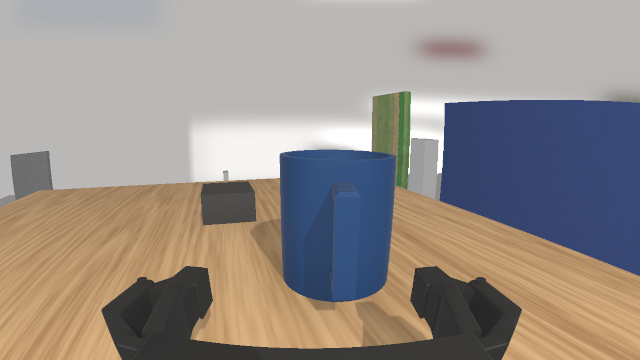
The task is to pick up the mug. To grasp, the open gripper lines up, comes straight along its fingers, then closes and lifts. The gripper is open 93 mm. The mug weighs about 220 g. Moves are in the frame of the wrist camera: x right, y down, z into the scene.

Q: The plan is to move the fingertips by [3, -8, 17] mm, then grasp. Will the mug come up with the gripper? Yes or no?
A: No

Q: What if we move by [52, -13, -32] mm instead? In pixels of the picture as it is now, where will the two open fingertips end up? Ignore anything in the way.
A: [325, 289] and [546, 265]

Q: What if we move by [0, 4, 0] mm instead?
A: [211, 291] and [411, 291]

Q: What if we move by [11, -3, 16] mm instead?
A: [240, 270] and [422, 267]

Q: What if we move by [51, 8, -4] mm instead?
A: [321, 309] and [503, 290]
